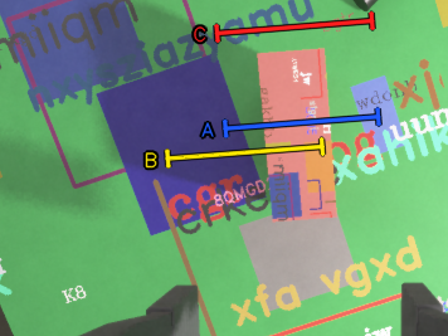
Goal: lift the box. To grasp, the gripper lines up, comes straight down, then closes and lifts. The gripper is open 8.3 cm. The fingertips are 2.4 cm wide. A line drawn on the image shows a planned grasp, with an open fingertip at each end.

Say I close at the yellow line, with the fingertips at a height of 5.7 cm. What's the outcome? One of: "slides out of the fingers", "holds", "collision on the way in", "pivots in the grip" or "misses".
collision on the way in
